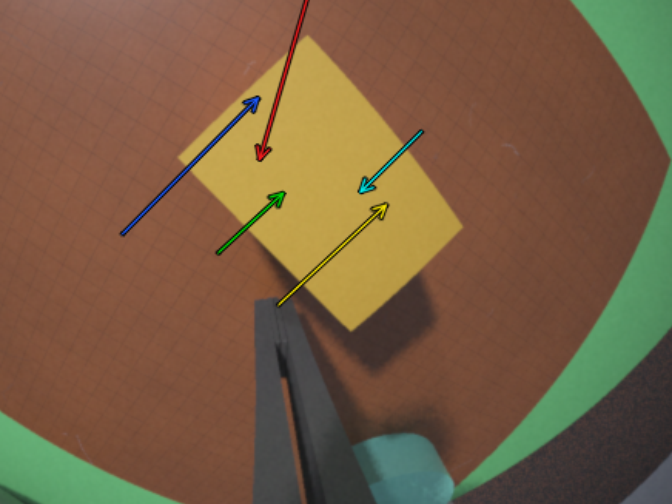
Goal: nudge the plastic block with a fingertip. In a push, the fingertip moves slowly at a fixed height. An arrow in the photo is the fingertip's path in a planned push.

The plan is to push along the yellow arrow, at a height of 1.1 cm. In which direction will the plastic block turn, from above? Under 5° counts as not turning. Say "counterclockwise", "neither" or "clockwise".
counterclockwise
